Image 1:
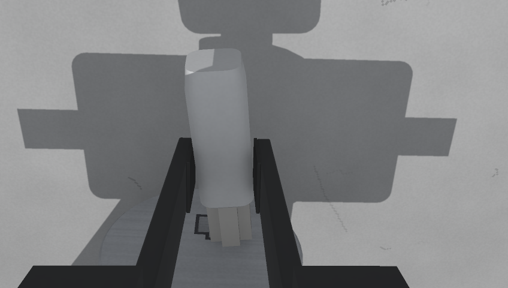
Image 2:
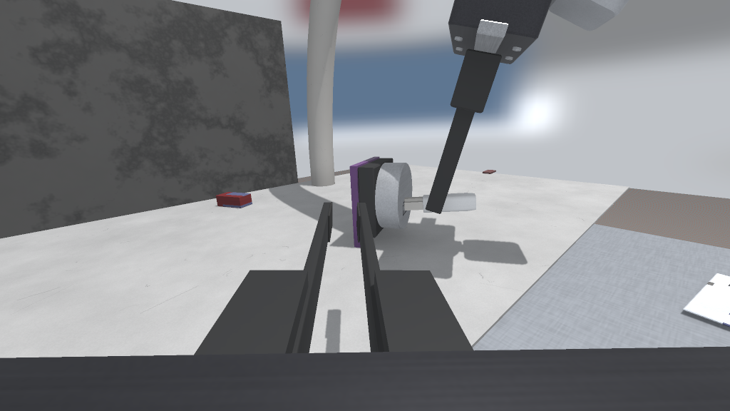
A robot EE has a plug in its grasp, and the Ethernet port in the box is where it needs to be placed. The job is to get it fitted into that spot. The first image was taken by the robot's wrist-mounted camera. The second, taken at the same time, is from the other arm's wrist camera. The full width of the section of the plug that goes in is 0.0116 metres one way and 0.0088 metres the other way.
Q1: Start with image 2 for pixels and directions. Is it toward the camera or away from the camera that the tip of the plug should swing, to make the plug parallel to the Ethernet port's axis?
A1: Away
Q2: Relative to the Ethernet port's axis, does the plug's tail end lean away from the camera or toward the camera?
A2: Away
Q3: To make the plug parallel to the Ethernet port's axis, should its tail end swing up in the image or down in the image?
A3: Down
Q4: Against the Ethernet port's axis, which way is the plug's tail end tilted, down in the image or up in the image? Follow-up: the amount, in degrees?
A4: 6 deg up
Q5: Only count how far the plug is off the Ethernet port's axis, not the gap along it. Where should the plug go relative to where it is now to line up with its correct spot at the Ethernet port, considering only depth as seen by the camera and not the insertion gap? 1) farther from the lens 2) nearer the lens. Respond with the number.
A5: 1
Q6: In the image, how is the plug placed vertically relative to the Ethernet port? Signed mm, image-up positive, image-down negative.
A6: +3.3 mm
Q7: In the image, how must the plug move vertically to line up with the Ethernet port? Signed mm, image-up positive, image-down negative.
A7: -3.3 mm
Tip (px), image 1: [231, 233]
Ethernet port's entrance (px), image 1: [219, 225]
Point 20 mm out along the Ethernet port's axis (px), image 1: [222, 168]
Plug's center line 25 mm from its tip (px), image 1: [224, 163]
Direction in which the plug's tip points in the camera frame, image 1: [0.04, 0.82, 0.58]
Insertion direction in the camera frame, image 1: [-0.09, 0.85, 0.51]
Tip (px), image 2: [404, 204]
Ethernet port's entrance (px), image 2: [404, 208]
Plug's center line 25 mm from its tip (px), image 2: [435, 203]
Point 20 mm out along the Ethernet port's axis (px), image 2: [428, 210]
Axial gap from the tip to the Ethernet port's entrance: 1.1 mm
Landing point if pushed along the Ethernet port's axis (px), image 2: [403, 204]
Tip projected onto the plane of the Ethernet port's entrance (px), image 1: [231, 235]
